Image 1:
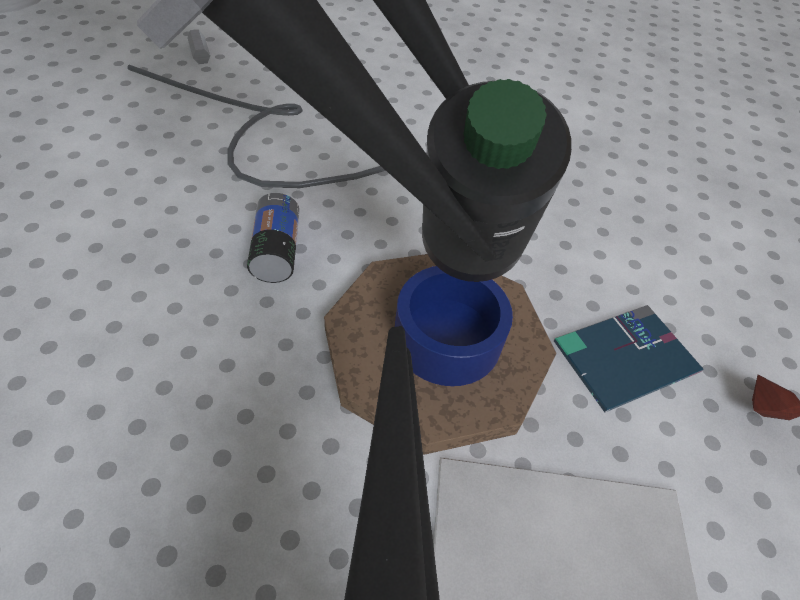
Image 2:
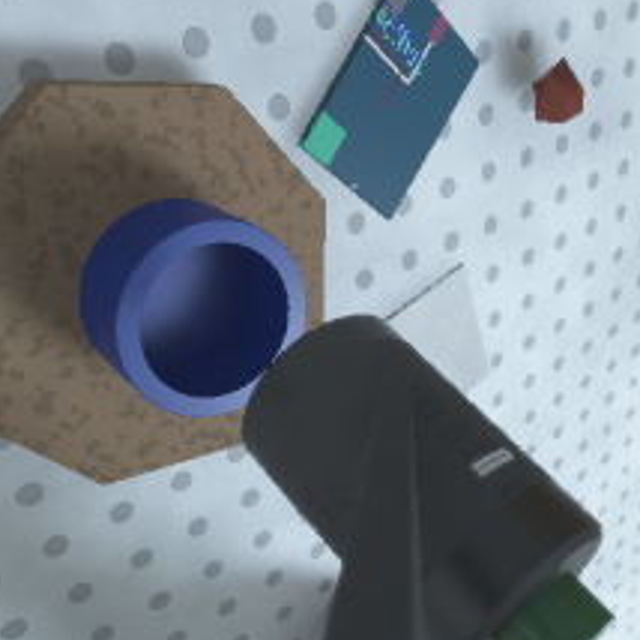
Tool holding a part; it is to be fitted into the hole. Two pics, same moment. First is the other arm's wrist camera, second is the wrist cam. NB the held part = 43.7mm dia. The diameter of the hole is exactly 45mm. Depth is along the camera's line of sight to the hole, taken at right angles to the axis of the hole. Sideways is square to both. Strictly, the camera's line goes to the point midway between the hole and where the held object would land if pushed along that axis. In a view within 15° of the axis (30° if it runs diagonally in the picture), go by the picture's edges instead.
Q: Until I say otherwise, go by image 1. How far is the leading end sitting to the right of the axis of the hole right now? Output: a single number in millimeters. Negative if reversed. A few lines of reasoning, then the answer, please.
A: Leading end at (473, 234), hole at (455, 307)
Gap along the axis ≈ 49.6 mm
Pushed straight in, it lands at (455, 306)
Its miss has a component of 0.0 px to the right
Scale that way ≈ 2.04 px/mm
Offset = 0.0 / 2.04 = 0.0 mm
Final answer: 0.0

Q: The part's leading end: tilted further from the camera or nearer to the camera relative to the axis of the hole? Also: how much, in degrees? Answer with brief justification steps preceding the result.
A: If it were straight, the part would be seen about 46° from end-on
It's seen about 25° from end-on
Its rear end leans 46 - 25 = 21° nearer to the camera, so its leading end points further from the camera
Final answer: 21 deg further
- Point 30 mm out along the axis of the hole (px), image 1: (465, 267)
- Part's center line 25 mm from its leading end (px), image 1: (480, 207)
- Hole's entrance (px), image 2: (219, 323)
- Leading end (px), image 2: (316, 385)
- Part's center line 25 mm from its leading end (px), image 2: (384, 456)
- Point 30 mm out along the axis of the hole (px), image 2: (274, 360)
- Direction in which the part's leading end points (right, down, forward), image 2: [-0.66, -0.64, 0.39]
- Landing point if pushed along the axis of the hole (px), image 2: (218, 319)

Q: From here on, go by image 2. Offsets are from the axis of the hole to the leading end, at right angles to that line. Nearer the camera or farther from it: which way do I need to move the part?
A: Farther from it.
